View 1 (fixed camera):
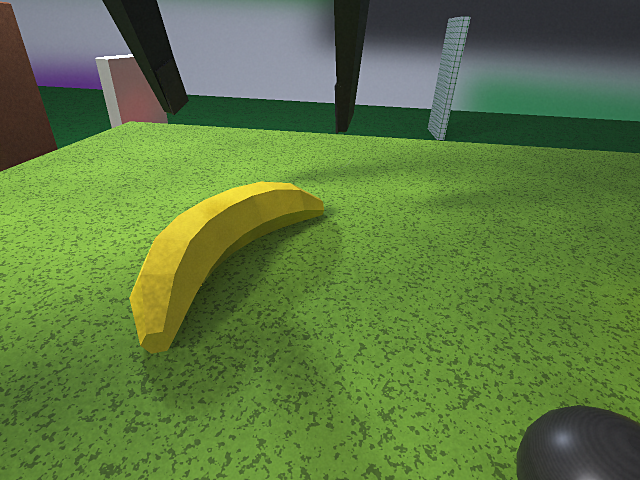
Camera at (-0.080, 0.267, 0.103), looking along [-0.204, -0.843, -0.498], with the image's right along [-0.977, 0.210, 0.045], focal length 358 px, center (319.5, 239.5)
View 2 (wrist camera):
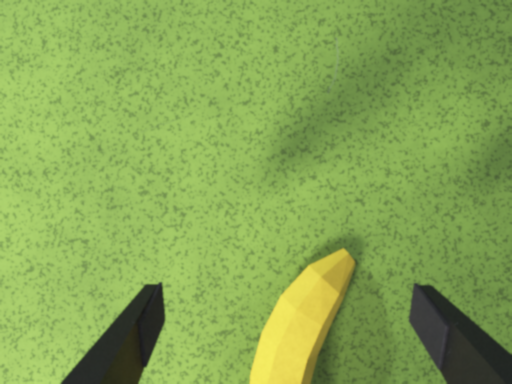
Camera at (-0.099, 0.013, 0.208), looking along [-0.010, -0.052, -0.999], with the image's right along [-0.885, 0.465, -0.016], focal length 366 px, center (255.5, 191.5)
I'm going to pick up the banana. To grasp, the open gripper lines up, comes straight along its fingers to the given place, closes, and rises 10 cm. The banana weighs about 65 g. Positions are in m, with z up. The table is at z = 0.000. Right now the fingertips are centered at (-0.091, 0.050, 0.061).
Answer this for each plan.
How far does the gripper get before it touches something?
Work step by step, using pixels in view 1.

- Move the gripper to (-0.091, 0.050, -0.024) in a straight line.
Path of the gripper's tip: (256, 115) to (262, 241)
Height above the table: 0.061 m to -0.024 m
After 0.059 m, a finger hits the table at (329, 229).
Answer: About 0.059 m
